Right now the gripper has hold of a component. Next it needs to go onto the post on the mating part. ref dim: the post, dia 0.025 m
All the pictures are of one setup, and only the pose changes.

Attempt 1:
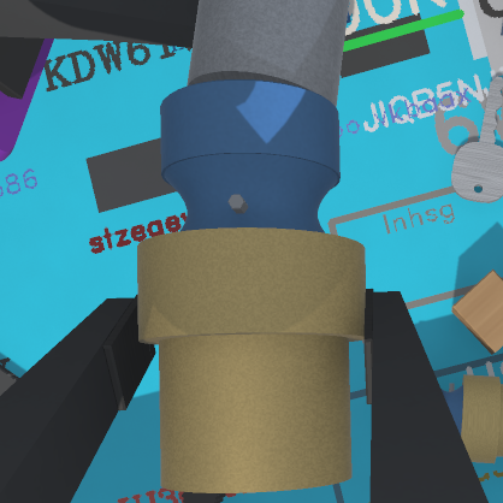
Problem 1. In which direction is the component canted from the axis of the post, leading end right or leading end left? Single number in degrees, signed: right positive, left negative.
-8

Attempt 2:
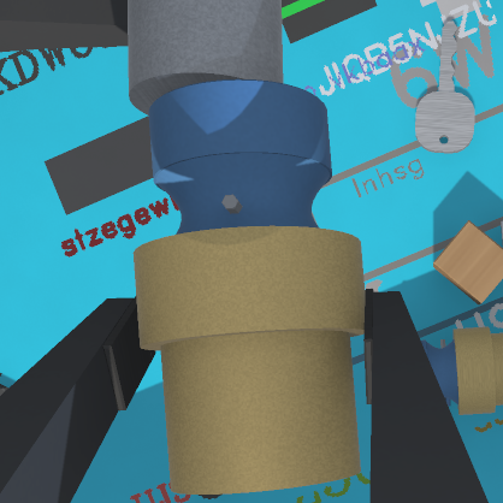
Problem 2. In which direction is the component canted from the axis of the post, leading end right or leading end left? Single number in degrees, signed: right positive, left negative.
-3

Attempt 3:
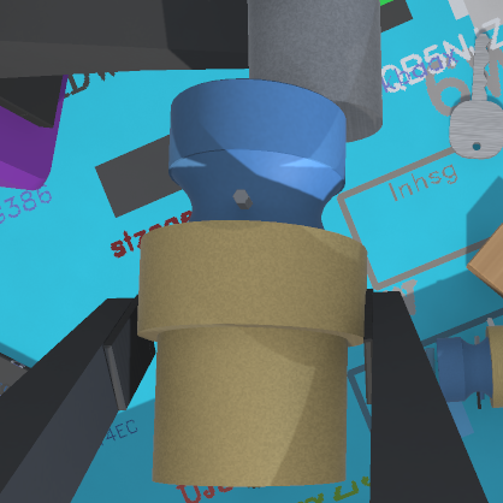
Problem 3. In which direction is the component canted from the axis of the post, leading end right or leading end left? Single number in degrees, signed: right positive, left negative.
2

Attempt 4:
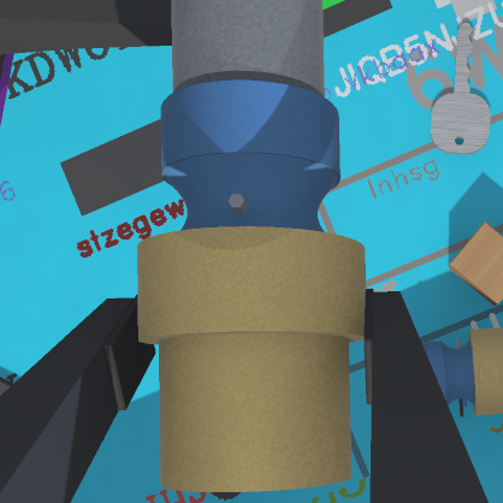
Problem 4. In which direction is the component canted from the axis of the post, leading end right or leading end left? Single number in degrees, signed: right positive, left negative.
0

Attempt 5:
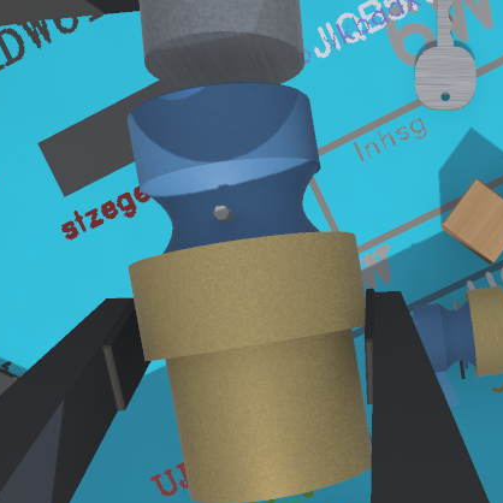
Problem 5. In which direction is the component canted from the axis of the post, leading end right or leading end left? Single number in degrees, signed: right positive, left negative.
-5

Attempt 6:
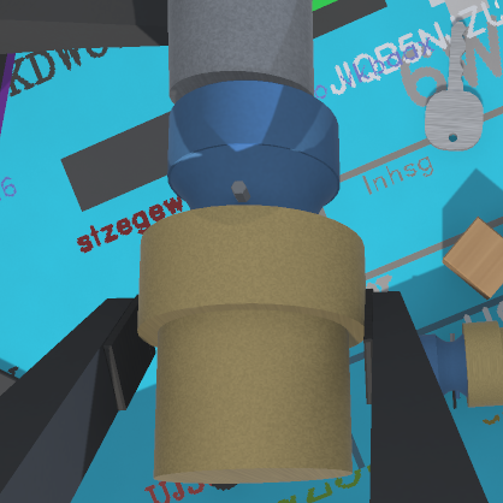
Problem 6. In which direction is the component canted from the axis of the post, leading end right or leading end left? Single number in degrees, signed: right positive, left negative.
1

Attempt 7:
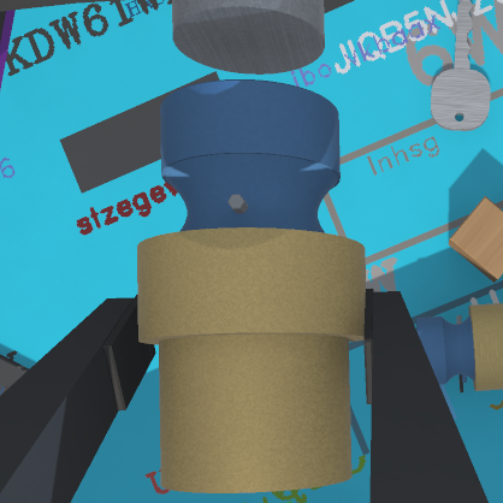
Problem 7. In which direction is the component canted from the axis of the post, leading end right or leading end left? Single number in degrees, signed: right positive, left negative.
0

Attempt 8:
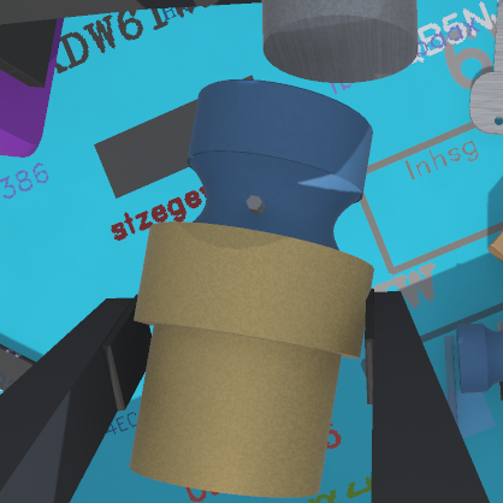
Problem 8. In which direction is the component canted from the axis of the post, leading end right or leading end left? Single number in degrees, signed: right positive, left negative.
10
